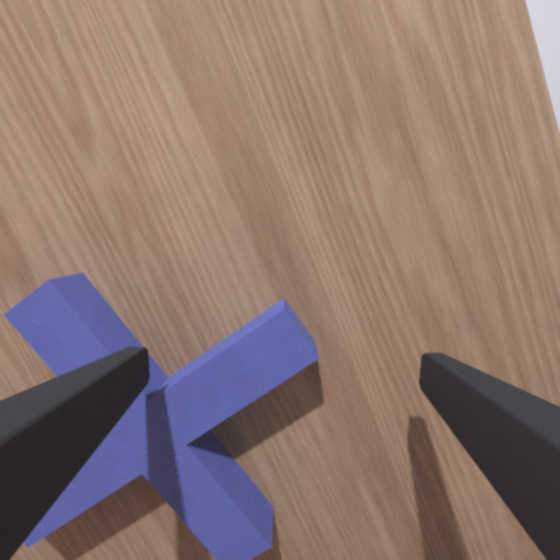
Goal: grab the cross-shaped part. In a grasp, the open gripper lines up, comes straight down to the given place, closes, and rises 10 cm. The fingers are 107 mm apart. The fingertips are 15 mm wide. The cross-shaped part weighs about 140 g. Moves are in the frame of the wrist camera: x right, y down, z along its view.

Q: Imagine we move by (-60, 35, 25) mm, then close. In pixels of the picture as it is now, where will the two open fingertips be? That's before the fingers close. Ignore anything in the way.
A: (45, 421) and (268, 426)

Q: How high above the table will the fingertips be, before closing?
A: 10 mm

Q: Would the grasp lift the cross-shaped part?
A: Yes.

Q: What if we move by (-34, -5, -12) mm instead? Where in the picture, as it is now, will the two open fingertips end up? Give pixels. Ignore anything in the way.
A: (38, 358) and (338, 364)
